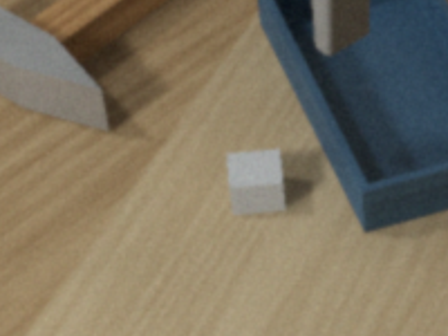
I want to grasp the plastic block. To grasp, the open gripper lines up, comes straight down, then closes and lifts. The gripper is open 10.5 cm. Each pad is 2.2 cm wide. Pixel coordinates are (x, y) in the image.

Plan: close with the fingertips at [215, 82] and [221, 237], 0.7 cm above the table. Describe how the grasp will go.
It slips out as the fingers close.
